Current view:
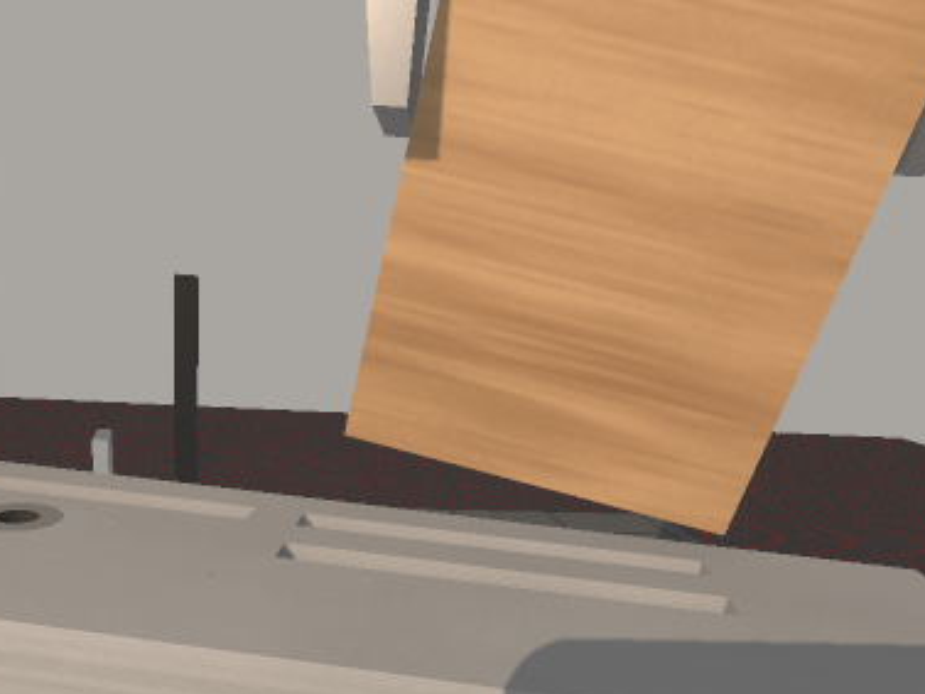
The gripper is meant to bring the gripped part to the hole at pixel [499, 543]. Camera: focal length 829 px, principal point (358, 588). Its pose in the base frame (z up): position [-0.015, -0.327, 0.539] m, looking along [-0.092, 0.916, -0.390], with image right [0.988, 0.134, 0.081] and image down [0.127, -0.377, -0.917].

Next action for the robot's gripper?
Swing the gripped part's back end 9 deg left and 3 deg to the far side, pivoting on its bottom. Move the gripped part 3.1 mm left and 9.3 mm to the near side. Then push it straight in.
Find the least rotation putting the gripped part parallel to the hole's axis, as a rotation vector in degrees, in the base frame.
[-4, -8, 0]
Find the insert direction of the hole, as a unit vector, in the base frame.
[0.00, 0.00, -1.00]
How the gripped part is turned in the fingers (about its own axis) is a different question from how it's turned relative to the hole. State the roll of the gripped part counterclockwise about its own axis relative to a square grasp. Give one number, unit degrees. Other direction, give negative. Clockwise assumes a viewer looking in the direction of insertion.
-1
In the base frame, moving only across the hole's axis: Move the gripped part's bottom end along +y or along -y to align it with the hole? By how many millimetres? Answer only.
-y, 9.0 mm
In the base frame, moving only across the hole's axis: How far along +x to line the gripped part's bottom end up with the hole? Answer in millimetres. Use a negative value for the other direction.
-3.8
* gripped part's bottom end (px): (531, 480)
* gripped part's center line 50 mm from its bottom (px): (661, 92)
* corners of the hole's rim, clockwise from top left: (303, 513), (702, 561), (712, 575), (296, 525)
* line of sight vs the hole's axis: 71 deg
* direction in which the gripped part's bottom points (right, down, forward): [-0.21, 0.86, 0.46]
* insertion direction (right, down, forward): [-0.08, 0.92, 0.39]
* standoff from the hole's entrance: 7.2 mm
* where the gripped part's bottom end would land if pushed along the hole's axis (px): (523, 526)
